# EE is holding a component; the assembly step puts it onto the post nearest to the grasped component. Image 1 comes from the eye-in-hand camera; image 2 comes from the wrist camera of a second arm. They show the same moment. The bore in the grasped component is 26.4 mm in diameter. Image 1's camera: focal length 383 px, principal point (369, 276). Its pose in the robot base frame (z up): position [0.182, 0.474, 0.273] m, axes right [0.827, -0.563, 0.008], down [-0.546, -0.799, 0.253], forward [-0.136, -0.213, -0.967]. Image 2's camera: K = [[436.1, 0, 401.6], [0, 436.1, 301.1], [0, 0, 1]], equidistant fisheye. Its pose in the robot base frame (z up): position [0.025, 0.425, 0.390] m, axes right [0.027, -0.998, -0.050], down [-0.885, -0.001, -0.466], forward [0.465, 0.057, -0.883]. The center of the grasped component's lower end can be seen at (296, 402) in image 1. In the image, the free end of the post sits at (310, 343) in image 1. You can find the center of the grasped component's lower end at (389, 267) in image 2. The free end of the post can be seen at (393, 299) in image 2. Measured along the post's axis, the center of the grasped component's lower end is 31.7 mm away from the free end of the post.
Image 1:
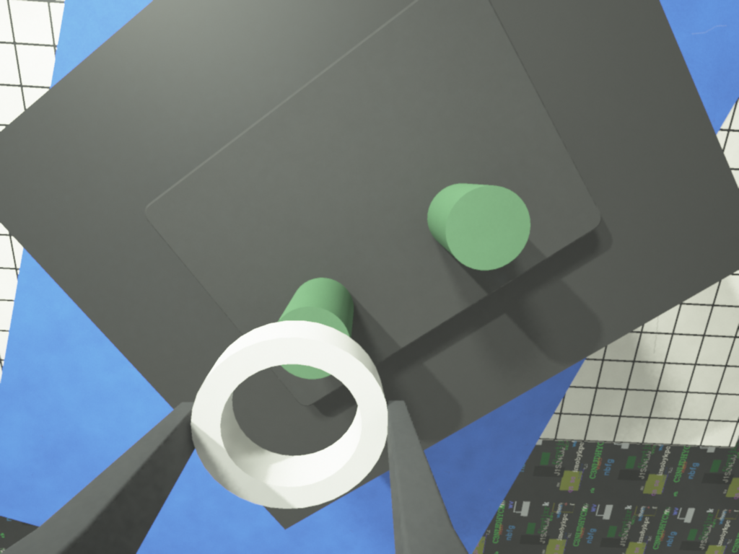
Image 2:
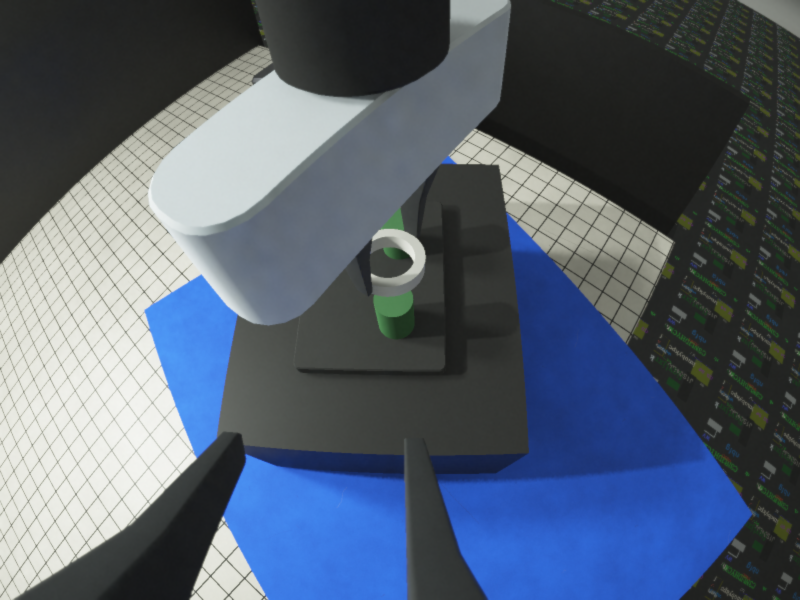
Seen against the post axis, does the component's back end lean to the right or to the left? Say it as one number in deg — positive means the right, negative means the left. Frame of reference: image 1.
4

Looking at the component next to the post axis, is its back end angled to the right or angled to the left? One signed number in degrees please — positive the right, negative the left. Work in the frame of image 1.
4
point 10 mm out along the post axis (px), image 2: (392, 290)
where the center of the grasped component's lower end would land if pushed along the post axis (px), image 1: (315, 340)
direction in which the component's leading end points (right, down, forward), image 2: [0.01, 0.54, 0.84]

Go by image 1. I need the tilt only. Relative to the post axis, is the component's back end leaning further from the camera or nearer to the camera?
nearer

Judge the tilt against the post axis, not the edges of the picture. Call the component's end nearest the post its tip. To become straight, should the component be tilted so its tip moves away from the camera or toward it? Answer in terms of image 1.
It should be tilted so its tip moves toward the camera.
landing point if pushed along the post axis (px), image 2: (393, 296)
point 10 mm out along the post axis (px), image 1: (305, 359)
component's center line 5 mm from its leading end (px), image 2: (388, 261)
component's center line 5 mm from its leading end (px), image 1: (294, 416)

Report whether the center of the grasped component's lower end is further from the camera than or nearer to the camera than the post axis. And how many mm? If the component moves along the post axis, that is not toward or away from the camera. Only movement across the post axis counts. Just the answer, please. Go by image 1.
nearer, 1 mm

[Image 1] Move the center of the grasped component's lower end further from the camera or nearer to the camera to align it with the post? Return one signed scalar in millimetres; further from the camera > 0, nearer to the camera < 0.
1
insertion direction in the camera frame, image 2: [0.05, 0.47, 0.88]

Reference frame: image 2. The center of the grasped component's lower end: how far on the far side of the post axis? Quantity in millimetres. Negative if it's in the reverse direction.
2

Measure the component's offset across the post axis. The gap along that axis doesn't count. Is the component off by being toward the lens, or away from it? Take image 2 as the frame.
Away from the lens, 2 mm.
